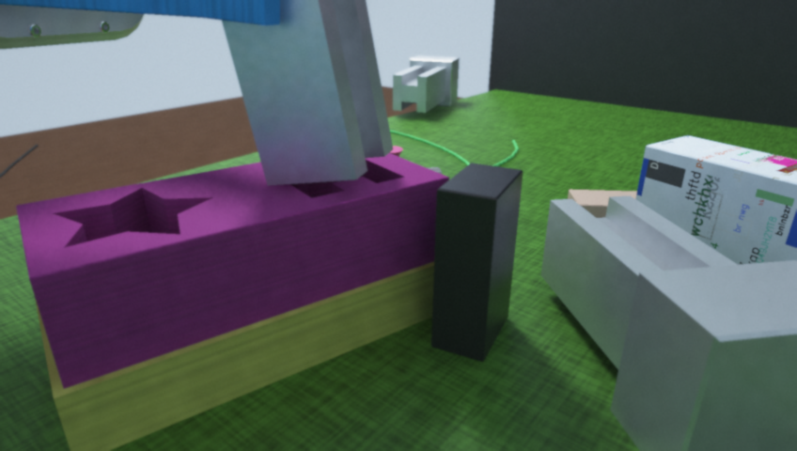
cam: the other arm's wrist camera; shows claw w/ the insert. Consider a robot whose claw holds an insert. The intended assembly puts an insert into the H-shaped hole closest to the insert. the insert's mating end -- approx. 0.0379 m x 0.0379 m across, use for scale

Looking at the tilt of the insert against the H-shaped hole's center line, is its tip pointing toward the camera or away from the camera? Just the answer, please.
toward

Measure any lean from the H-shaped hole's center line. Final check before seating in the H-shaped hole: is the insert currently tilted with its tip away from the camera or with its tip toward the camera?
It is tilted with its tip 4° toward the camera.

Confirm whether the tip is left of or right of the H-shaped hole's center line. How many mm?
left, 0.3 mm

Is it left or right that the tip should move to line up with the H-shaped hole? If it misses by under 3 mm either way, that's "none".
none
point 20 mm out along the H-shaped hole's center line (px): [331, 124]
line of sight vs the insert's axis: 76°
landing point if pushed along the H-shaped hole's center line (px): [333, 176]
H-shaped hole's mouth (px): [334, 172]
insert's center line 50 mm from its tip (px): [303, 35]

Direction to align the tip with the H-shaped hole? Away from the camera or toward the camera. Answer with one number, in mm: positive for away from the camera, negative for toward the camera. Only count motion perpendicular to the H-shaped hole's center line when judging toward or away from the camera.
4.6

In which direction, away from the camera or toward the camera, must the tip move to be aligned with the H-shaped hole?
away
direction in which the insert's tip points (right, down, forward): [0.17, 0.92, 0.36]
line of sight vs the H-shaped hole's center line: 72°
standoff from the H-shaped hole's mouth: 4.0 mm

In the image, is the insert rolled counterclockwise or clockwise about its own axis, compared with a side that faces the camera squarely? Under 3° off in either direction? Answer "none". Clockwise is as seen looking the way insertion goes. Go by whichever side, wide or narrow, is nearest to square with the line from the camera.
clockwise
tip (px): [333, 166]

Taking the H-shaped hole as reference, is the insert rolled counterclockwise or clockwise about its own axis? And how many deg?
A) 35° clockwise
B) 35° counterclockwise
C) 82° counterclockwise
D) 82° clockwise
B
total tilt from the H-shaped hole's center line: 11°
